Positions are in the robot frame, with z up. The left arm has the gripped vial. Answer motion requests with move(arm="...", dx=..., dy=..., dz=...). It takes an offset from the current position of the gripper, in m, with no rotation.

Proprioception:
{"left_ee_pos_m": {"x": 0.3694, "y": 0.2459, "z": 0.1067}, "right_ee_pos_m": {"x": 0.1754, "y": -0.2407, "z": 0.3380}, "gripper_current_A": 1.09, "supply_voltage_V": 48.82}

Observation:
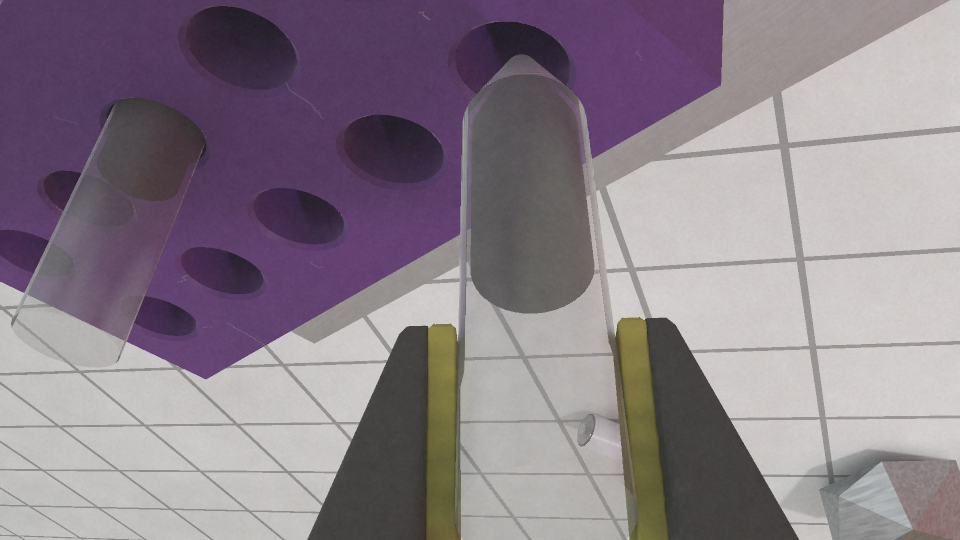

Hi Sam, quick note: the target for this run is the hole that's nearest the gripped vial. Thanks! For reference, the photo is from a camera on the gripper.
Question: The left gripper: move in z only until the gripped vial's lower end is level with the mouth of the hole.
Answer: move(arm="left", dx=0.0000, dy=0.0000, dz=-0.0028)
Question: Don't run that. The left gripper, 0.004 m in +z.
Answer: move(arm="left", dx=0.0000, dy=0.0000, dz=0.0040)
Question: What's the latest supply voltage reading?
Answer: 48.82 V
